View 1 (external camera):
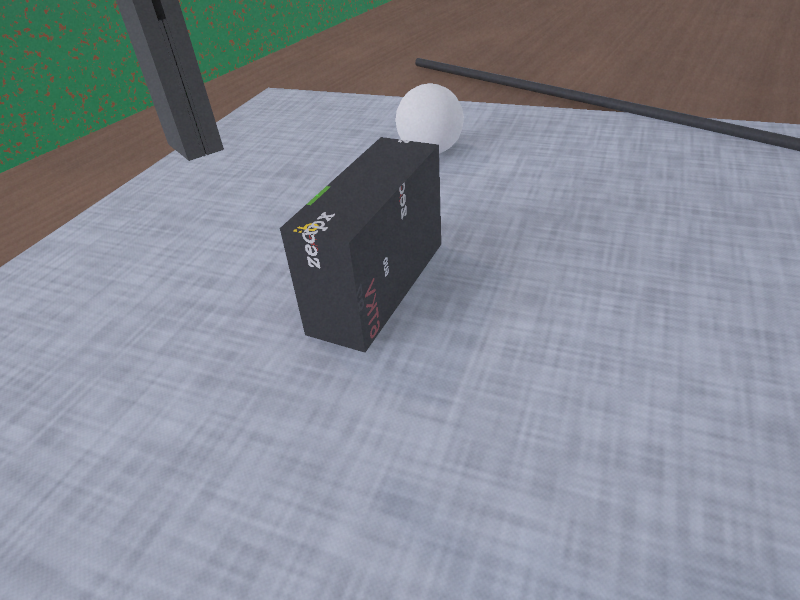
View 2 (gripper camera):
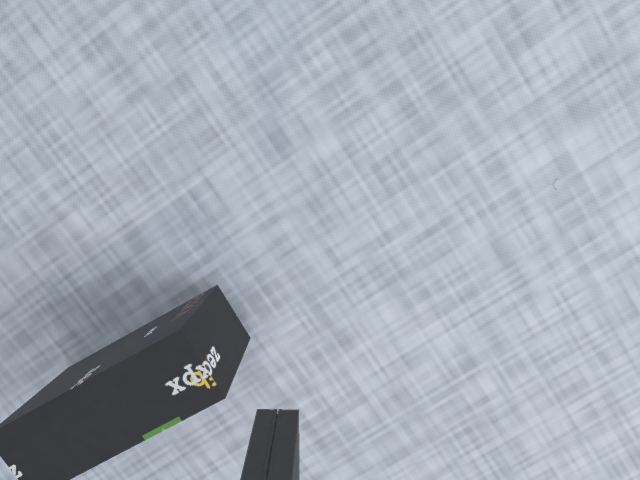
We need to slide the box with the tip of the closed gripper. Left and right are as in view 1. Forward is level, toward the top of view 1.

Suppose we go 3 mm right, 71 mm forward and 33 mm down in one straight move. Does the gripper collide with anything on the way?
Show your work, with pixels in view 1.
Path of the gripper's tip: (195, 147) to (279, 148)
Height above the table: 83 mm to 50 mm
Nothing is in the way.
Answer: No
